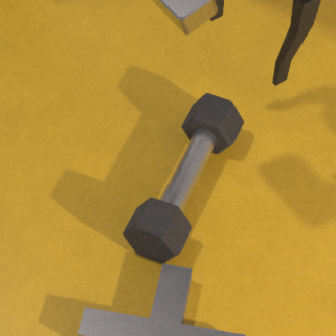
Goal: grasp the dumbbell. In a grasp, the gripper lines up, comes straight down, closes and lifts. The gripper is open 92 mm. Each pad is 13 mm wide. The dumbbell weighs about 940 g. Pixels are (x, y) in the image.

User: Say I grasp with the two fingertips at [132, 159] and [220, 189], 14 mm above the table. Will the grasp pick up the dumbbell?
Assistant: Yes.
